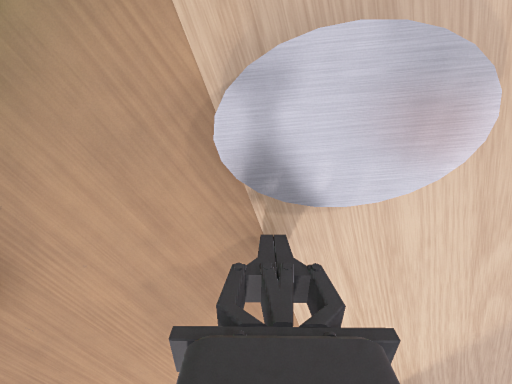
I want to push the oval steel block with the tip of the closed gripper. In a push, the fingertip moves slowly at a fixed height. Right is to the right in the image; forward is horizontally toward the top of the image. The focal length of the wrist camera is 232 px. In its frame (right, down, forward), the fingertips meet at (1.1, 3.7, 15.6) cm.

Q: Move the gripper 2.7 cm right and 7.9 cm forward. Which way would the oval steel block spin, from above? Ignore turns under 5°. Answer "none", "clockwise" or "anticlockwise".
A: clockwise

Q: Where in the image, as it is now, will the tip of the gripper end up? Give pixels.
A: (328, 126)

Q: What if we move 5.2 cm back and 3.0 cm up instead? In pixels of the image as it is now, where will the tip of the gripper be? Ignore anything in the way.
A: (273, 341)
